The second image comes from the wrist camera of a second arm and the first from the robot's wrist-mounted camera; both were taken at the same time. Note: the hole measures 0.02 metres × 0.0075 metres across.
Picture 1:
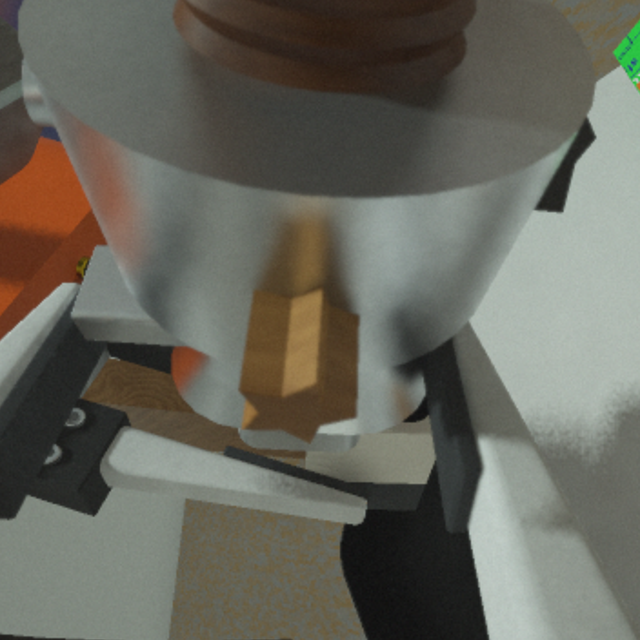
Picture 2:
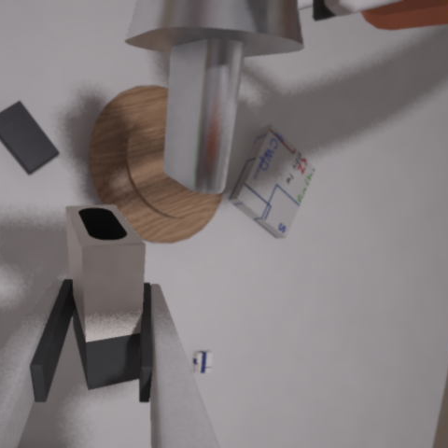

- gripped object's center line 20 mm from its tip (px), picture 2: (205, 45)

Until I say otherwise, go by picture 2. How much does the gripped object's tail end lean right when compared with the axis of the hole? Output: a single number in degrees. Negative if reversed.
-0.1

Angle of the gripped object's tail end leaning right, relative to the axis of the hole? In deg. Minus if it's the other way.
-0.1

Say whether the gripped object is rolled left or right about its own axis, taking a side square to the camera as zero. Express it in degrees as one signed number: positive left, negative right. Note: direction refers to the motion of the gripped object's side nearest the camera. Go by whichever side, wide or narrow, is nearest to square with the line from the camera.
-24.4
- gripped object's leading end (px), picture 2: (191, 180)
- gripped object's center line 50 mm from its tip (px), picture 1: (314, 181)
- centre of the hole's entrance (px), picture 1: (376, 402)

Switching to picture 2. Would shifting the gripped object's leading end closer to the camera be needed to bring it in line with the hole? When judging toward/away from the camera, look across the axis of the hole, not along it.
no

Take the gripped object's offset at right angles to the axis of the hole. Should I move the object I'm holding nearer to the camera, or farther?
I should move it farther.
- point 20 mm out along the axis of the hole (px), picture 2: (99, 117)
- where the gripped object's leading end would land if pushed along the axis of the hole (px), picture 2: (184, 242)

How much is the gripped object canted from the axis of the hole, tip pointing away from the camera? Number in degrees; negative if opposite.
-0.5
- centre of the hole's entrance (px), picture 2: (101, 222)
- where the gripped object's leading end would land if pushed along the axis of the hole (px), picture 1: (298, 468)
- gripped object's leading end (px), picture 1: (299, 434)
